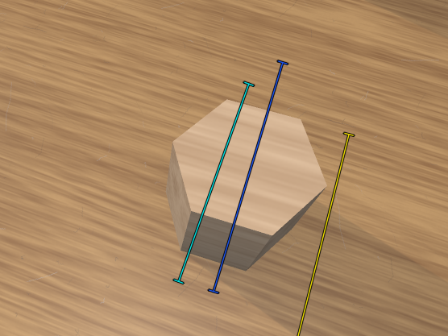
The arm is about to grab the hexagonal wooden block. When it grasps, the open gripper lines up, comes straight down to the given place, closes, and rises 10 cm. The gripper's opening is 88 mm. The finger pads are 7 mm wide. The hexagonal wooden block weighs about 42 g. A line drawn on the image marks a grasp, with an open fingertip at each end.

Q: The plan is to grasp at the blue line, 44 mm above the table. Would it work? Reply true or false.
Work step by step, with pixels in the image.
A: Open fingertips: (213, 291) and (282, 62)
Way in: clear.
Between the pads: nothing. They close 5 mm short of it.
Answer: false
